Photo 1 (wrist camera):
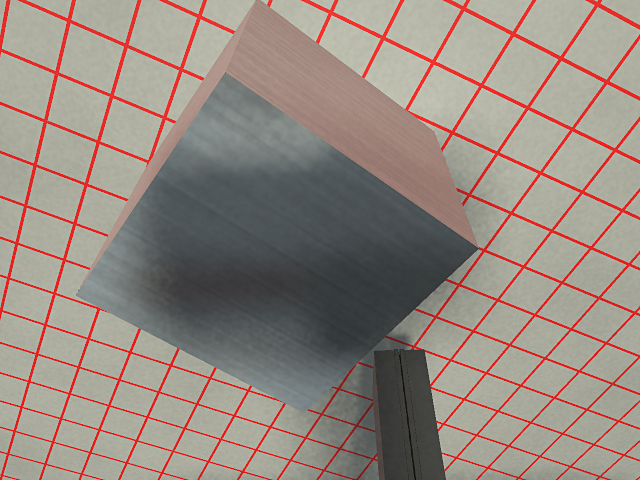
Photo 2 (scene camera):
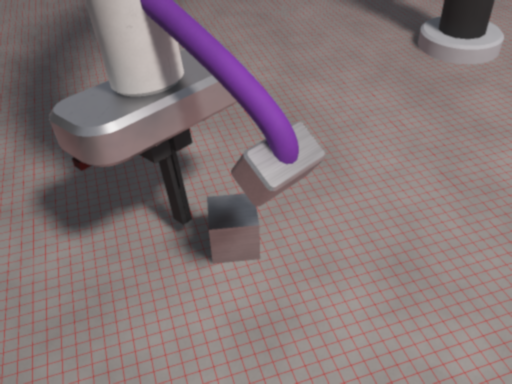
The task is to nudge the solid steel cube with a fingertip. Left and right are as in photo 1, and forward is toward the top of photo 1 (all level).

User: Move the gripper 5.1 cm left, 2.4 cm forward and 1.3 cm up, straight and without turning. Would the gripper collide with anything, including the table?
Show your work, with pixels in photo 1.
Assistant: Path of the gripper's tip: (397, 370) to (19, 306)
Height above the table: 1.3 cm to 2.6 cm
After 1.3 cm, a finger hits the solid steel cube at (306, 336).
Answer: Yes.
